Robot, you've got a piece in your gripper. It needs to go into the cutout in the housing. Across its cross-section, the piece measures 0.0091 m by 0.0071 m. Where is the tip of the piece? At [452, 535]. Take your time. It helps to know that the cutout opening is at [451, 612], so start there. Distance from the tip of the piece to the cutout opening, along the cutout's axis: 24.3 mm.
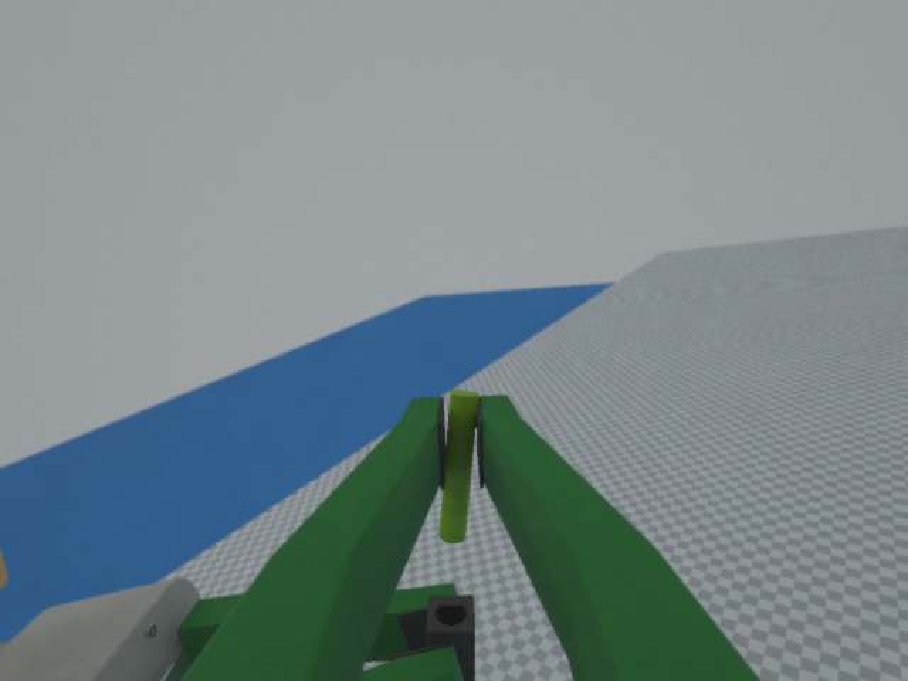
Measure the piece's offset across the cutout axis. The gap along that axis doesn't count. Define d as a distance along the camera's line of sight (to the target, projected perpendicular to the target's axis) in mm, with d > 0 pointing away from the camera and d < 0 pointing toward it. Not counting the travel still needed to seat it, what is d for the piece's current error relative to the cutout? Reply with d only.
6
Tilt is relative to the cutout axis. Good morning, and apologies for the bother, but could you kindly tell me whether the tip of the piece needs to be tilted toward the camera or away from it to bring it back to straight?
Away
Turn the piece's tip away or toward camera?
away
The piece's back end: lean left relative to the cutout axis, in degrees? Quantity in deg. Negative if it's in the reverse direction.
-5
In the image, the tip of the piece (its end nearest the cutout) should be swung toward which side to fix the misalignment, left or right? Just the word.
right
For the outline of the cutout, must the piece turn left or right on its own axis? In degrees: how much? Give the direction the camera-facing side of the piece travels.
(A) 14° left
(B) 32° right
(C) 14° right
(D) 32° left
C
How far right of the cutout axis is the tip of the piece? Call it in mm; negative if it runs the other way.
1
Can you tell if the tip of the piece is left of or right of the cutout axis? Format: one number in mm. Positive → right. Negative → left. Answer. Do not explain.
1
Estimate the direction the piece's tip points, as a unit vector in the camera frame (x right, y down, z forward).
[-0.08, 0.98, 0.16]
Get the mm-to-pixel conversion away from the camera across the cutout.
2.3
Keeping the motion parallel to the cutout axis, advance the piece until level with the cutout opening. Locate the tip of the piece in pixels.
[453, 597]
